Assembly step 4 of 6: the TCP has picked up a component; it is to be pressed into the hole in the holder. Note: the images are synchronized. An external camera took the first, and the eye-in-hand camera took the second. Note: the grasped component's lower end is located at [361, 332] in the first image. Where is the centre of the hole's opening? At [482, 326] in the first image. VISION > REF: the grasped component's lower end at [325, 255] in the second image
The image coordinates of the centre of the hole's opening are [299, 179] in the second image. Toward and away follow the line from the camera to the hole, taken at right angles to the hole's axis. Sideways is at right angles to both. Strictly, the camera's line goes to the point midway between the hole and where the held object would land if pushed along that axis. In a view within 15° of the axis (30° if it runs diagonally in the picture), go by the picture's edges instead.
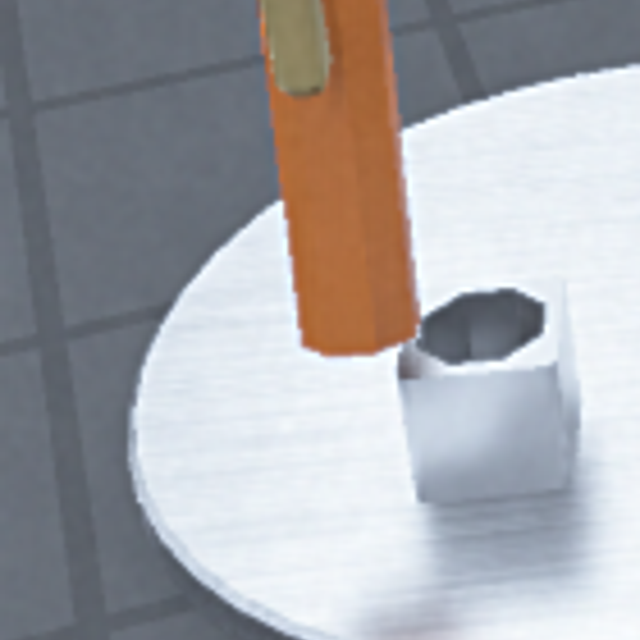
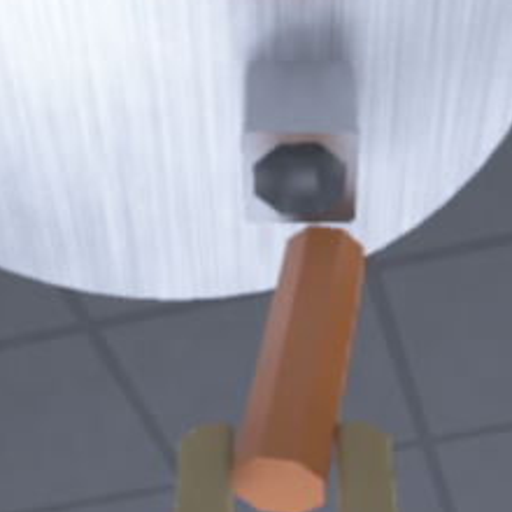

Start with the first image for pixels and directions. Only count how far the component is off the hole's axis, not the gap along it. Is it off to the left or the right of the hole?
left
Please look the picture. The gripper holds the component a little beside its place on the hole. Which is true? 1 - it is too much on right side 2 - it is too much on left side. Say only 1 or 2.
2
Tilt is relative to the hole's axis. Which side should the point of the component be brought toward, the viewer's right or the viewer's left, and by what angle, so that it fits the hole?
The viewer's right, 3°
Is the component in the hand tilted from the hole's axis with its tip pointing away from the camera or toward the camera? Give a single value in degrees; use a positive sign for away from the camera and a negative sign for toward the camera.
-9
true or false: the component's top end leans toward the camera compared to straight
false
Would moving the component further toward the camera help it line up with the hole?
No
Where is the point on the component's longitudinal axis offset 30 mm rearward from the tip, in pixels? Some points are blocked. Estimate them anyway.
[325, 27]
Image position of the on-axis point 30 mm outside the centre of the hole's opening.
[439, 52]
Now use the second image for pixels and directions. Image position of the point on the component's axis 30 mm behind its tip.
[288, 436]
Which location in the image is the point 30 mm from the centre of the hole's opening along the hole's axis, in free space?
[304, 363]
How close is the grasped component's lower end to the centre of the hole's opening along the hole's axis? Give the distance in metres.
0.0029 m
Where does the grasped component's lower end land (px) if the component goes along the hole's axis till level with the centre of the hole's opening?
[324, 239]
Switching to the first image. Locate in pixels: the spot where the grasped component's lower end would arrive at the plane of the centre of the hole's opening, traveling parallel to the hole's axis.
[366, 358]
